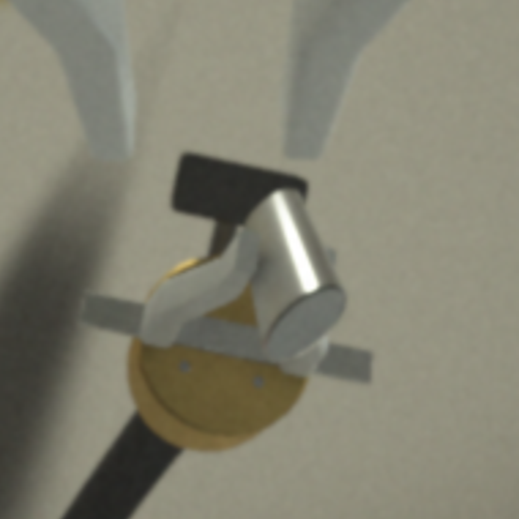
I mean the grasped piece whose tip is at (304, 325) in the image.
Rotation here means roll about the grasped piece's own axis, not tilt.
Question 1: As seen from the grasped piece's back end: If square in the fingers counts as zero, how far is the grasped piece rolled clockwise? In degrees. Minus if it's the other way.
-31

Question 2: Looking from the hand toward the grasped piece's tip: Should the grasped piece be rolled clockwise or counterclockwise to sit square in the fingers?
clockwise

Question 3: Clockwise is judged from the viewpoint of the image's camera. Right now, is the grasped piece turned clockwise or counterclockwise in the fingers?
clockwise

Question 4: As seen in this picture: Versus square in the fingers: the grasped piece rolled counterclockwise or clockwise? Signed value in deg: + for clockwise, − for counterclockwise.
31
